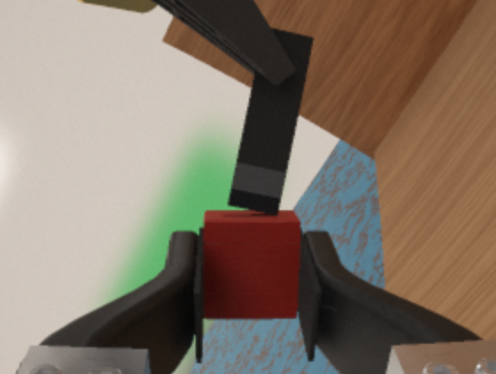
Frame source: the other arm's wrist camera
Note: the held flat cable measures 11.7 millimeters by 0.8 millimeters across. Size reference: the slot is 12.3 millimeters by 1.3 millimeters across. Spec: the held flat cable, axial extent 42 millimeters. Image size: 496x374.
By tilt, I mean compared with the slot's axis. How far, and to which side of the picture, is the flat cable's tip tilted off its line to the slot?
11° to the left

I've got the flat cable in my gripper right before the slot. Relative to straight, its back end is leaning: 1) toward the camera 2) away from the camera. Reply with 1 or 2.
2

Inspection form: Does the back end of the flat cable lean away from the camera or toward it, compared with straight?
The back end leans 7° away from the camera.
